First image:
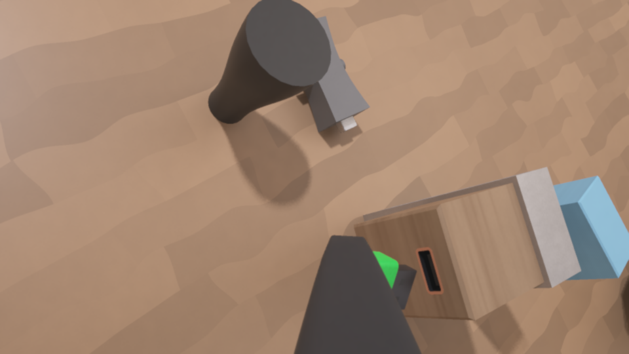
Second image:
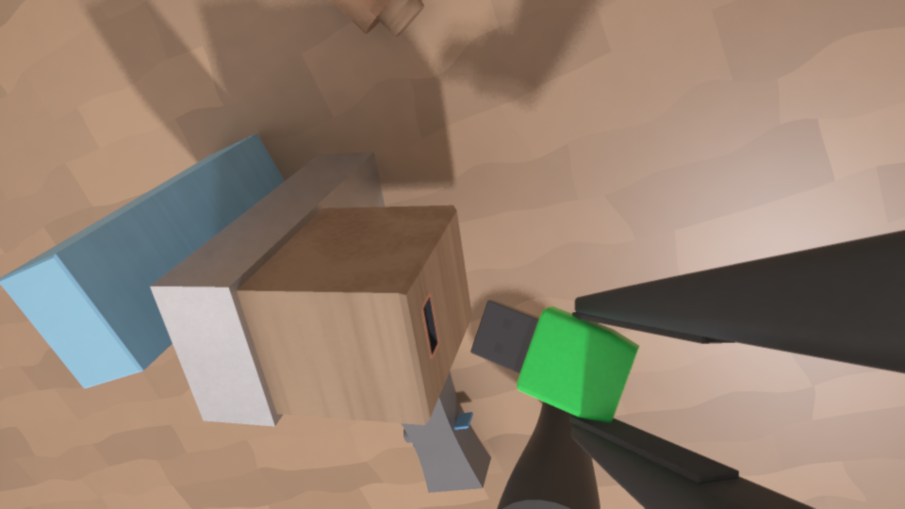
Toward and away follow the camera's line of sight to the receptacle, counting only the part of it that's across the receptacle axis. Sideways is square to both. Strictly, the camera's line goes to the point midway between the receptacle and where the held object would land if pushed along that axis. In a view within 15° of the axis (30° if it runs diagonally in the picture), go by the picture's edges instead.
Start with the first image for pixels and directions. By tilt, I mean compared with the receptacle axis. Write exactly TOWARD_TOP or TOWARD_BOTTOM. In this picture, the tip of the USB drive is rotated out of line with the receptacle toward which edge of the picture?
TOWARD_BOTTOM
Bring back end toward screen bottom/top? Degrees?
Toward screen bottom, 12°
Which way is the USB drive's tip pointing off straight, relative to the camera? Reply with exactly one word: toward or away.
away
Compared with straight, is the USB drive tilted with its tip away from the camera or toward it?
It's tilted with its tip away from the camera.
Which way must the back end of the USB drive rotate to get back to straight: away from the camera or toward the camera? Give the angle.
Away from the camera, 16°
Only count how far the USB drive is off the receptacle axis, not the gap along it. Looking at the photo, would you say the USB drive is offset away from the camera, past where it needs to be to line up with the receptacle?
No
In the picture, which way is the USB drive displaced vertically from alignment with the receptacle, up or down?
Down
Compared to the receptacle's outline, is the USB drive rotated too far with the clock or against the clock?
with
